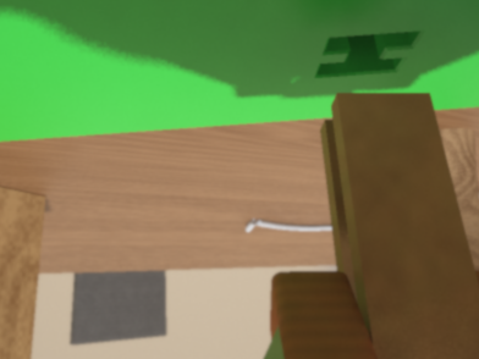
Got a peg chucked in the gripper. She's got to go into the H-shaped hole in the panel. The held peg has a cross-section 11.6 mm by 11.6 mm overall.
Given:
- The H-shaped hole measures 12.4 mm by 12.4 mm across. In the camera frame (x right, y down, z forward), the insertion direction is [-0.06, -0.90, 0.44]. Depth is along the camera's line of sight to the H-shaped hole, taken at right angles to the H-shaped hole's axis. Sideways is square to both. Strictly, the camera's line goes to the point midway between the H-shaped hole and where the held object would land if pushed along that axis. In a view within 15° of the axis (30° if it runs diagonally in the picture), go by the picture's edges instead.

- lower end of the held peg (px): [370, 112]
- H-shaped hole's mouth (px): [365, 56]
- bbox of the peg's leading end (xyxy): [321, 92, 426, 130]
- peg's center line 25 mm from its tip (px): [408, 321]
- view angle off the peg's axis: 66 degrees
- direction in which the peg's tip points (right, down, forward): [0.00, -0.86, 0.51]
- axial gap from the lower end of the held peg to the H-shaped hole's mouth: 9.3 mm
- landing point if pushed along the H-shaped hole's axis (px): [357, 51]
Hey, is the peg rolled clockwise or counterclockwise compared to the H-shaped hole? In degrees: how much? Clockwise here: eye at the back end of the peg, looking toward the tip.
clockwise, 2 degrees
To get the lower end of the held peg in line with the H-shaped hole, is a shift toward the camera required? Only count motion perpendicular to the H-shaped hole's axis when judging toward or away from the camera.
no
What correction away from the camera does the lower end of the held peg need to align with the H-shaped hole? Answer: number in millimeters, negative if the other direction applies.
2.1
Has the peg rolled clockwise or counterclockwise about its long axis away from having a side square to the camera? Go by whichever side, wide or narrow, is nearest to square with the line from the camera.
clockwise
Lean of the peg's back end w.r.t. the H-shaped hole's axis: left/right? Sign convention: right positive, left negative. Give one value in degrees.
-2
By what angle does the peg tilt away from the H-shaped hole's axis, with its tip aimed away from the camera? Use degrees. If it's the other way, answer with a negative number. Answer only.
5
